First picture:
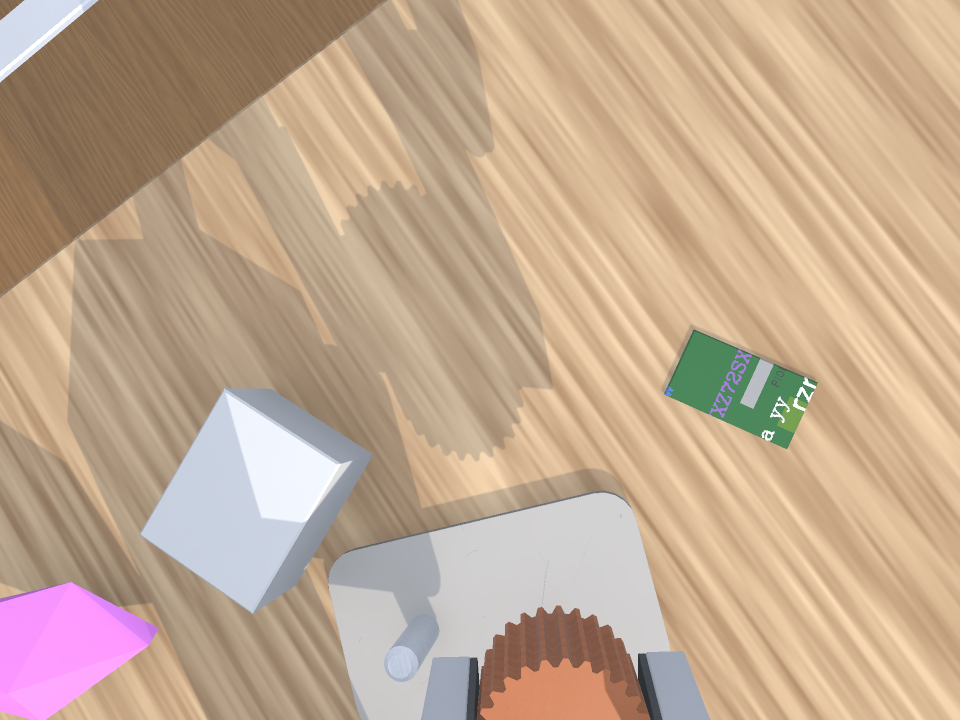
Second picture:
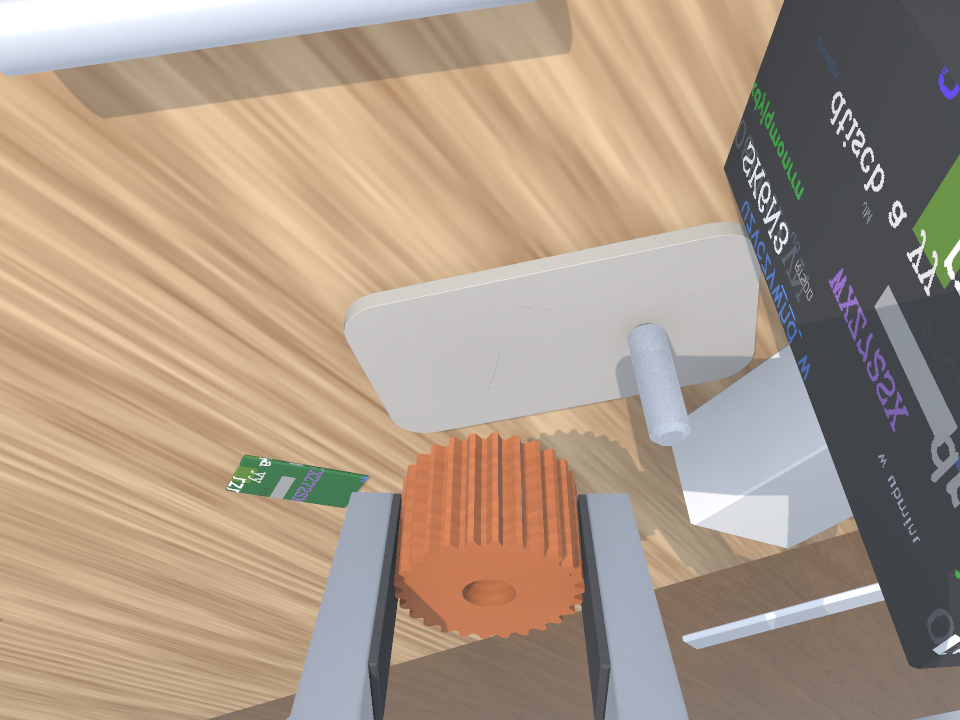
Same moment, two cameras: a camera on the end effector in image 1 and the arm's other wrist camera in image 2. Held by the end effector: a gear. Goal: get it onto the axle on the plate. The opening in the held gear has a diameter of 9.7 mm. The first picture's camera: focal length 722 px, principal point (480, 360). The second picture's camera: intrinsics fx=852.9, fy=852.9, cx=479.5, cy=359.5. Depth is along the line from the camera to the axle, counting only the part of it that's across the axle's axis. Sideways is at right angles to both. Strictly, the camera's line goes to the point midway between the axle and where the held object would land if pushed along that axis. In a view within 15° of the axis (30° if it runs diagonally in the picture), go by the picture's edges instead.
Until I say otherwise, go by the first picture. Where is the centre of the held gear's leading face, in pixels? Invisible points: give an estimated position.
(557, 679)
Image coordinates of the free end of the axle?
(399, 666)
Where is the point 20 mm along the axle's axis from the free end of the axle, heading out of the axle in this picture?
(376, 700)
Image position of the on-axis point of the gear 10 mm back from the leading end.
(560, 705)
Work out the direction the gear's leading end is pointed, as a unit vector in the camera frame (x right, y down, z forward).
[0.05, -0.09, 0.99]
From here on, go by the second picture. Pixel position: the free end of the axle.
(671, 438)
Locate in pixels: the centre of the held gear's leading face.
(489, 488)
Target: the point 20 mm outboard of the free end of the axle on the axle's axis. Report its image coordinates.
(693, 528)
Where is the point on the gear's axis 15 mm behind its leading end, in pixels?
(489, 553)
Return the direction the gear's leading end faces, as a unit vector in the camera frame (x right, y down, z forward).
[0.01, -0.71, 0.70]
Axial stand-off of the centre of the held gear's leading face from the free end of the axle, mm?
8.0 mm
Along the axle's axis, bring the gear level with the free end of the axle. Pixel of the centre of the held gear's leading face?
(486, 452)
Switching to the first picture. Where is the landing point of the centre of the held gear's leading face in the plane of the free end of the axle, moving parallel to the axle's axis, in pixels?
(558, 666)
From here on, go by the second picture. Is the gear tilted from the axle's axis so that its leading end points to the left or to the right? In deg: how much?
3.5 deg right
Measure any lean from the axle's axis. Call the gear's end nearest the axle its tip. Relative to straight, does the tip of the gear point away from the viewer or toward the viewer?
away
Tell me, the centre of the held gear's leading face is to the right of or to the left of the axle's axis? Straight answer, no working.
left
